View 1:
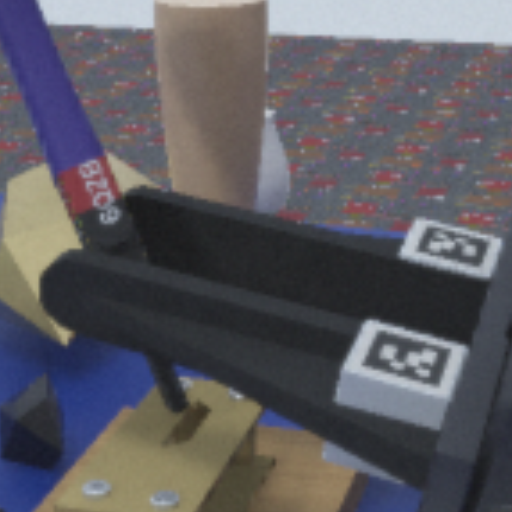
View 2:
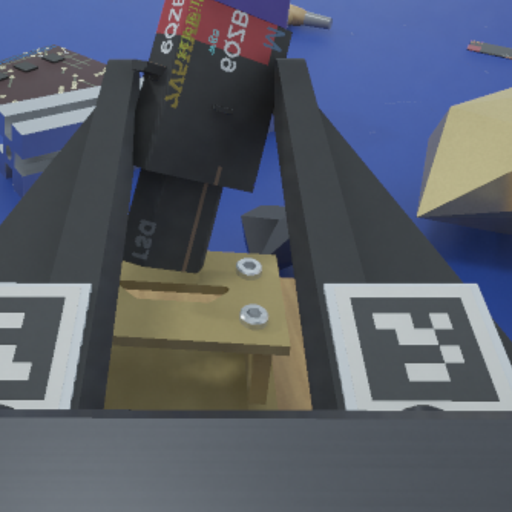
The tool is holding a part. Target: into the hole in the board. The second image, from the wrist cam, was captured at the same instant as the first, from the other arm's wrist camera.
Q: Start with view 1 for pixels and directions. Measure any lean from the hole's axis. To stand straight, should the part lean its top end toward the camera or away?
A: toward

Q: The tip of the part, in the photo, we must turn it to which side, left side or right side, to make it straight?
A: left

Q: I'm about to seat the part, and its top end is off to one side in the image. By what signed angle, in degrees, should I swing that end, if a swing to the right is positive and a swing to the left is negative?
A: 20°

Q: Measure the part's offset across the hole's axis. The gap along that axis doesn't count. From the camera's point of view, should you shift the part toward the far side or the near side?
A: The far side

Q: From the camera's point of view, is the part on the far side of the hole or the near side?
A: The near side

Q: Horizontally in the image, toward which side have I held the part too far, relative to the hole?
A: The left.

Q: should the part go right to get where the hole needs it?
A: yes
